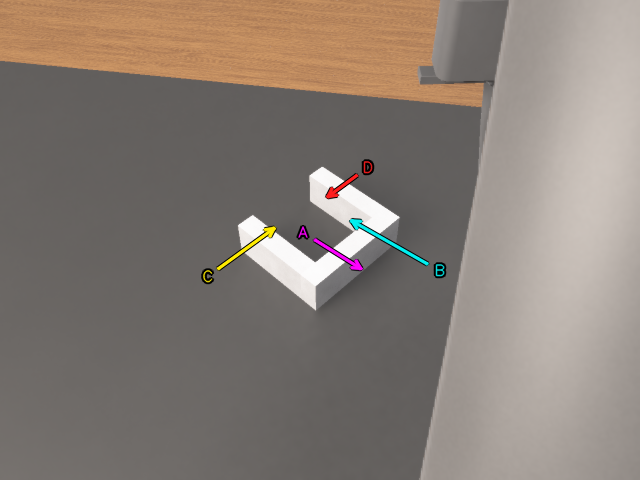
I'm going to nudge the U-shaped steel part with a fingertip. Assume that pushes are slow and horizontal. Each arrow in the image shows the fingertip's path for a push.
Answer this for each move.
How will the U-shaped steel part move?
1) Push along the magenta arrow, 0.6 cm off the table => It slides along with almost no turn.
